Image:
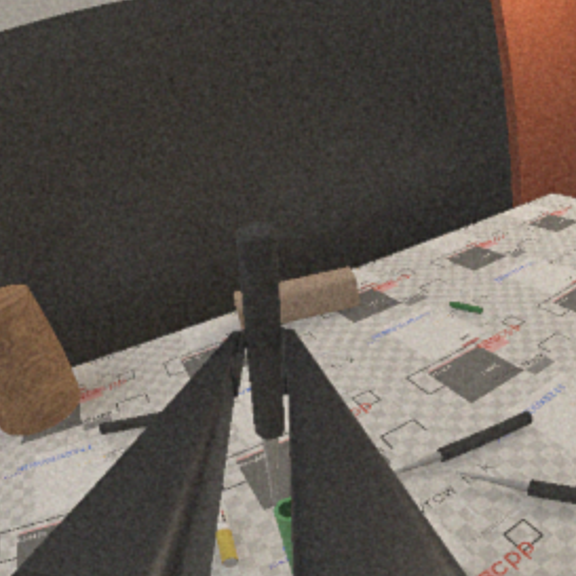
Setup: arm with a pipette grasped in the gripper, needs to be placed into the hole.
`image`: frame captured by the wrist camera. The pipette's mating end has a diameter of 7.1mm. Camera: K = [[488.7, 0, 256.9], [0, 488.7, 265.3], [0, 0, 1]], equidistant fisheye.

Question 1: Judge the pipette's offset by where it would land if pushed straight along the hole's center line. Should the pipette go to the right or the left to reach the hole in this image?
The right

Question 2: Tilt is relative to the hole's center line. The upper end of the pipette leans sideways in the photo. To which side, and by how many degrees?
Right, 6.3°

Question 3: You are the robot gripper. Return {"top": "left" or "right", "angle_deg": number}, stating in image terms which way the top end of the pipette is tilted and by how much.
{"top": "right", "angle_deg": 6.3}

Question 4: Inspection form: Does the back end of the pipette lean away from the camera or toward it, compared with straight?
The back end leans 10.2° toward the camera.

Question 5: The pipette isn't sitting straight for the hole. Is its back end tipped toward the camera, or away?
Toward
